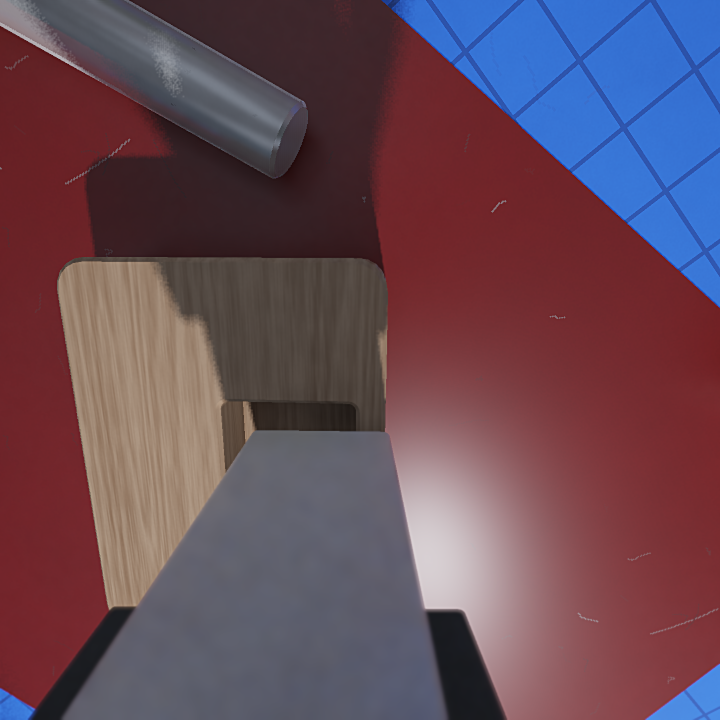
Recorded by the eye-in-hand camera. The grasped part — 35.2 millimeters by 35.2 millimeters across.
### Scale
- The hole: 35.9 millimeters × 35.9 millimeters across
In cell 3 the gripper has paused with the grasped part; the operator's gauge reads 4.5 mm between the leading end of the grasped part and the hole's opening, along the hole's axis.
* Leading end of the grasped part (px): (320, 495)
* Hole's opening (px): (289, 467)
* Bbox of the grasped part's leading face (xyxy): [250, 430, 390, 555]
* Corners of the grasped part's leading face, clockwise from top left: (250, 430), (390, 431), (386, 555), (255, 554)
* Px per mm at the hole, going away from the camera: 3.4
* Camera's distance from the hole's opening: 11.9 cm
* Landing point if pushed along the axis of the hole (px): (323, 485)
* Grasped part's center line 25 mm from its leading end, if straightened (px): (303, 561)

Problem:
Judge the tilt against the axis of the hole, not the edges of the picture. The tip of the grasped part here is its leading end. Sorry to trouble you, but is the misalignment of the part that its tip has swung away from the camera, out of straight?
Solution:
Yes

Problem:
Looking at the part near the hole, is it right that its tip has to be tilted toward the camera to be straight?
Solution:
Yes

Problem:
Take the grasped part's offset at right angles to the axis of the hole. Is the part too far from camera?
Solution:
Yes

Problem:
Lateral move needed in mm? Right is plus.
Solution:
-10.3 mm

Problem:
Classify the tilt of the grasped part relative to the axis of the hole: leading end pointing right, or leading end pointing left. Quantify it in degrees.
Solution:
Left, 2°

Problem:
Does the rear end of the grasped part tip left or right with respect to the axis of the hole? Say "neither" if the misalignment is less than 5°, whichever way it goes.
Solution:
neither

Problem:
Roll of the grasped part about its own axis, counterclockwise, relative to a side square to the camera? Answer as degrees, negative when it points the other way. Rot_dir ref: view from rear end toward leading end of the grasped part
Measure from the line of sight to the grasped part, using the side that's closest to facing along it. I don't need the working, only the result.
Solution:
9
